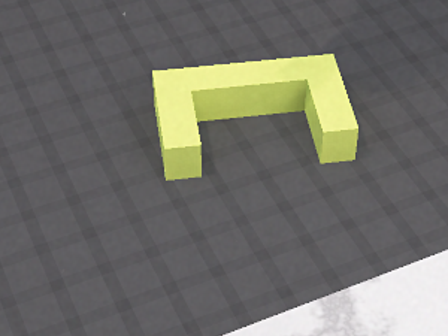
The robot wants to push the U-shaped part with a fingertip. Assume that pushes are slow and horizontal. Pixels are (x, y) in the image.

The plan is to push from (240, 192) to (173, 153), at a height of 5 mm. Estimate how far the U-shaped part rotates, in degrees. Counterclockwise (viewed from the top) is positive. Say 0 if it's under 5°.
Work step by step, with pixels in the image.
In the image, it goes mostly left.
The center of mass is at (250, 106). Projected to the push's height, it's at (250, 114).
The push's line passes below the center of mass.
Pushing left, below the center of mass, turns it clockwise.
Answer: -19
